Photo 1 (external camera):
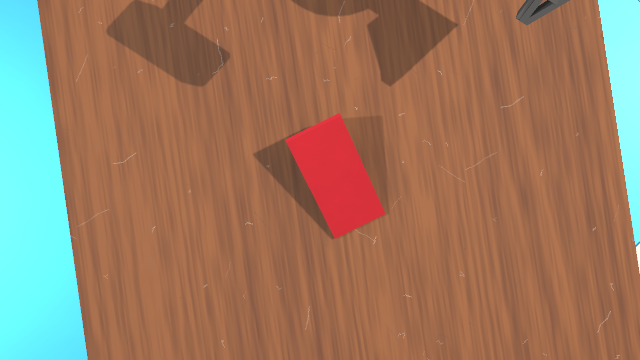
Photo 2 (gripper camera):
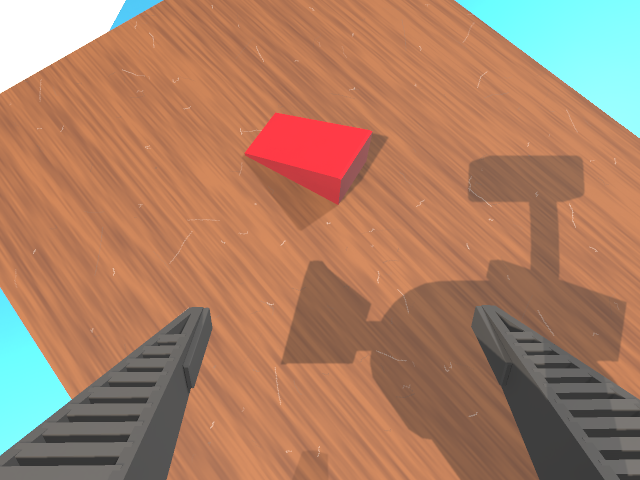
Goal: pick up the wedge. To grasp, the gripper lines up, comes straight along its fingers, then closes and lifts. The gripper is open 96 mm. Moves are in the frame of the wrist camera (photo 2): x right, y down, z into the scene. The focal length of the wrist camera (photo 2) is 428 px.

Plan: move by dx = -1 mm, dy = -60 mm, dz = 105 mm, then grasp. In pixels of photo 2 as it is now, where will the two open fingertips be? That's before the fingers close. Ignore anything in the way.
[253, 188] and [410, 188]

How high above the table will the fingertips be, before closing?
10 mm

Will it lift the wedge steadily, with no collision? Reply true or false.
false
